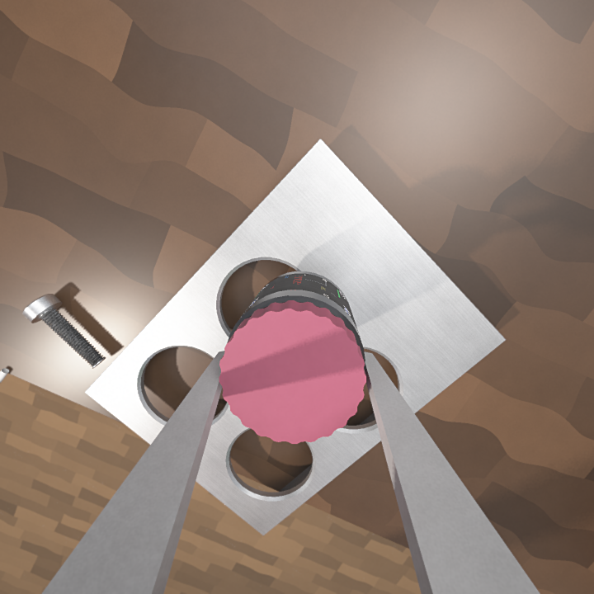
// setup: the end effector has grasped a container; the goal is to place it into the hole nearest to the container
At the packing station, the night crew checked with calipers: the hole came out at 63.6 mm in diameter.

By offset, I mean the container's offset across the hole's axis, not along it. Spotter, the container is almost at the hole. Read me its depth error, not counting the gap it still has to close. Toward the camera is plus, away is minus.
+6 mm
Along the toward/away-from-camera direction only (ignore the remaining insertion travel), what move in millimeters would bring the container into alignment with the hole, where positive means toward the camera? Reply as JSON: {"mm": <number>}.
{"mm": -6}
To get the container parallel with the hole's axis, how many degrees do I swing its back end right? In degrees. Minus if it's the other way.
2
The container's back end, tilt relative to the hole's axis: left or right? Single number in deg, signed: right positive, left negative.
-2
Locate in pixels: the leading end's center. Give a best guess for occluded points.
(301, 319)
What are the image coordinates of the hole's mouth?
(266, 307)
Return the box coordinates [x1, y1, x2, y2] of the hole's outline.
[219, 260, 314, 352]
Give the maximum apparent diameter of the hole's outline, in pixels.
96 px
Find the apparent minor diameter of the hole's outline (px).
91 px
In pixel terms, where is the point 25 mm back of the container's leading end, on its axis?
(298, 335)
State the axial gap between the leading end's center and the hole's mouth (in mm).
27 mm
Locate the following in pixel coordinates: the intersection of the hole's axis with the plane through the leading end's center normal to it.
(261, 320)
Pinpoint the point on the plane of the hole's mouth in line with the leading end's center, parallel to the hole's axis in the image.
(301, 307)
